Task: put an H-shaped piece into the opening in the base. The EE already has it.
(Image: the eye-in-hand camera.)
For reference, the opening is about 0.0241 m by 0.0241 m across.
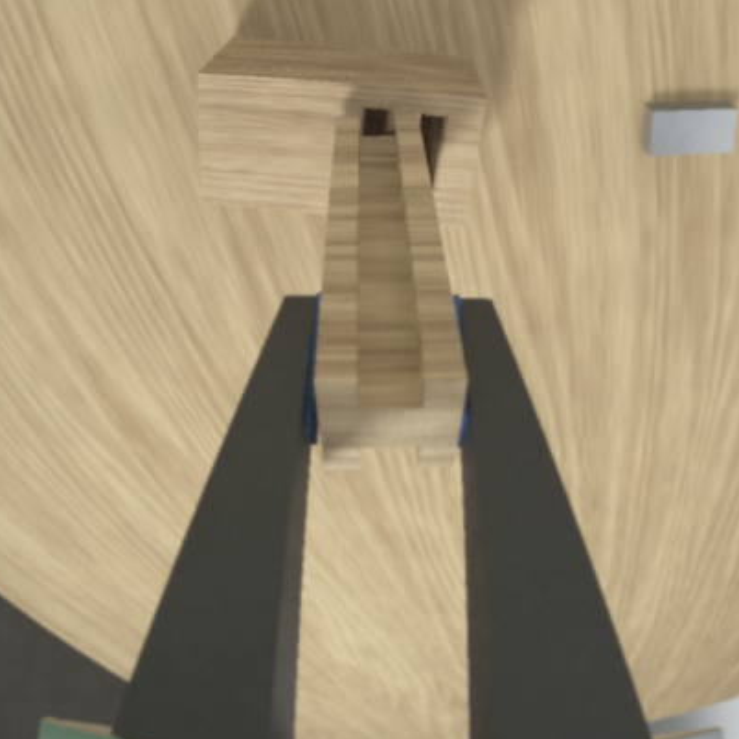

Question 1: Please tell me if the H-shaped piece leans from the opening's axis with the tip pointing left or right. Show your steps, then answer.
Tip at (376, 152)
50 mm back along its center line: (381, 248)
If it were straight, that would be at (371, 243)
The difference has a component of 10.0 px right
At about 4.35 px/mm, that's 10.0 / 4.35 = 2.3 mm
Its back end leans asin(2.3 / 50) = 3° that way, so its tip points left
Answer: left
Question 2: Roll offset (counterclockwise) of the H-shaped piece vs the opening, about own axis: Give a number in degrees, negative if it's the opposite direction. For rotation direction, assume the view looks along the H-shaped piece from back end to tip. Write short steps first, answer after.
Across its tip, its midline runs from (337, 152) to (416, 152)
Matched to the opening, that would run from (337, 149) to (415, 155)
So it's rolled about 5° counterclockwise
Answer: +5
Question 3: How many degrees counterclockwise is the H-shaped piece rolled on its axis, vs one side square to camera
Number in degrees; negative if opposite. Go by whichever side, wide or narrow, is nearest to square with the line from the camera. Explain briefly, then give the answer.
Across its tip, its midline runs from (337, 152) to (416, 152)
Square to the camera, that would run from (337, 154) to (416, 150)
So it's rolled about 3° clockwise
Answer: -3
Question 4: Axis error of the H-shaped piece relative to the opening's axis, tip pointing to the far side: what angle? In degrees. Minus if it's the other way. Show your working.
Tip at (376, 152)
50 mm back along its center line: (381, 248)
If it were straight, that would be at (371, 243)
The difference has a component of 4.9 px to the far side
At about 3.63 px/mm, that's 4.9 / 3.63 = 1.3 mm
Its back end leans asin(1.3 / 50) = 1° that way, so its tip points to the near side
Answer: -1
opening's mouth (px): (399, 149)
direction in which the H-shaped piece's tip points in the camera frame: [-0.04, -0.58, 0.81]
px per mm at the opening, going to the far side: 3.0
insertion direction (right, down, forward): [0.01, -0.56, 0.83]
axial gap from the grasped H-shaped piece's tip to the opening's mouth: 3.9 mm
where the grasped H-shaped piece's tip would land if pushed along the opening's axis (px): (377, 146)
